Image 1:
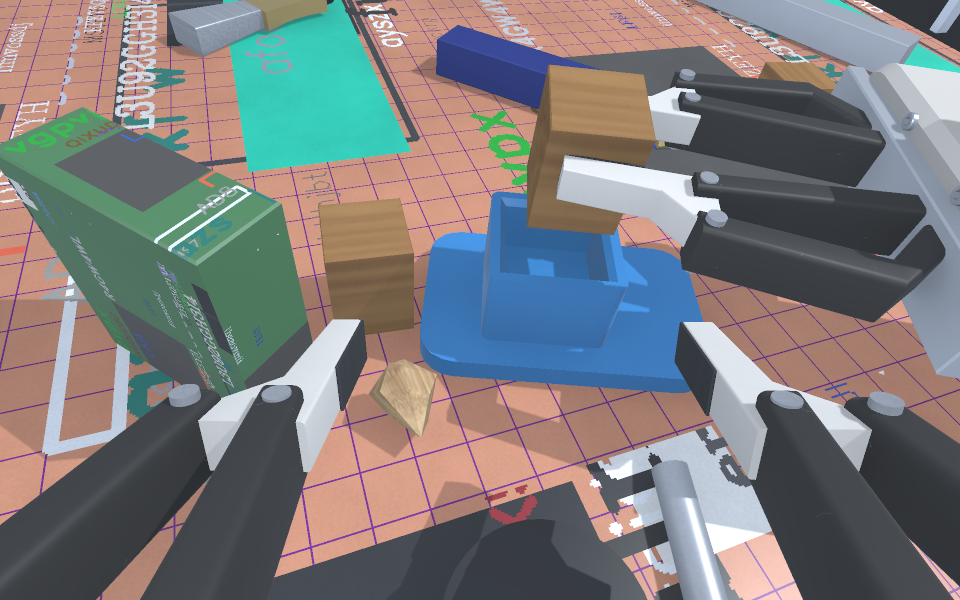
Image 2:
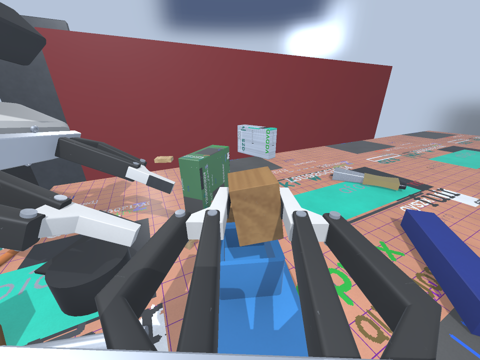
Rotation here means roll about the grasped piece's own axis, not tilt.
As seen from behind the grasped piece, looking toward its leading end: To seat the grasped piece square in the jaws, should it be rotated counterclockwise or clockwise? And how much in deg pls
7 degrees clockwise
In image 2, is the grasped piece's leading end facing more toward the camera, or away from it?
Away
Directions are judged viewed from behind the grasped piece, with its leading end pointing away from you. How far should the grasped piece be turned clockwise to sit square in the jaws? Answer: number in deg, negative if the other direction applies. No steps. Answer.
7
